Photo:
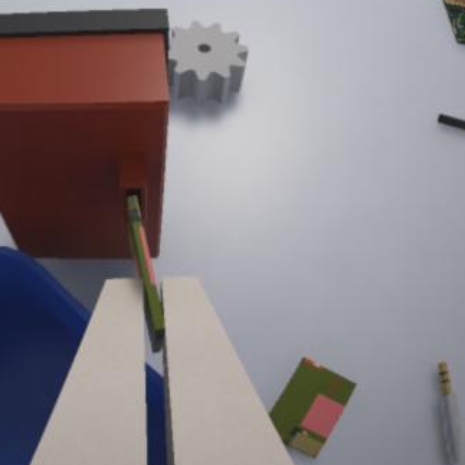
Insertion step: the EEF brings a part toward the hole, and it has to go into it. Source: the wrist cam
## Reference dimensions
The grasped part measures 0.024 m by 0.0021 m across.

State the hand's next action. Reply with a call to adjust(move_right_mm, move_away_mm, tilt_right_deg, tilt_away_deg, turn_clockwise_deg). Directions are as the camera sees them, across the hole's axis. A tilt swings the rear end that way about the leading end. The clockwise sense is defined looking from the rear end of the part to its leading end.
adjust(0.5, 2.5, -10, -1, 0)
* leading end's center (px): [132, 219]
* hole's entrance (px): [134, 215]
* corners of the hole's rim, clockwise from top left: [125, 189], [141, 188], [141, 236], [128, 237]
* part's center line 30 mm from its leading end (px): [156, 334]
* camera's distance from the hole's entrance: 12.4 cm
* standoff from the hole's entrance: 2.6 mm
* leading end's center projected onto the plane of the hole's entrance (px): [132, 210]
